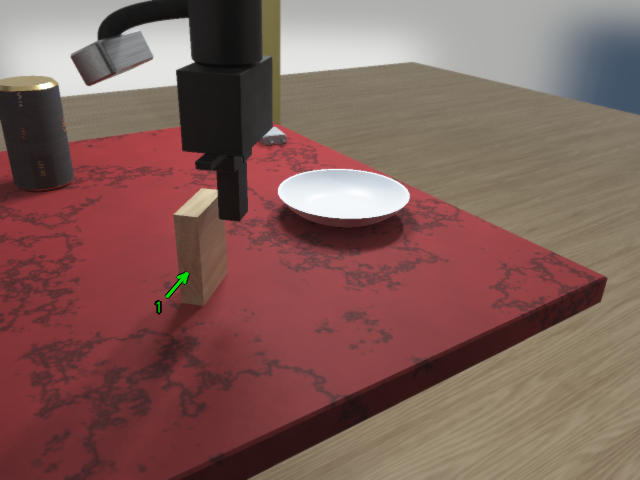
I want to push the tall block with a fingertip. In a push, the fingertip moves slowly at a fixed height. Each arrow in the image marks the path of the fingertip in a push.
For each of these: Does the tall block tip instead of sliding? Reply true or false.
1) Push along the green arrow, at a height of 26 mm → false
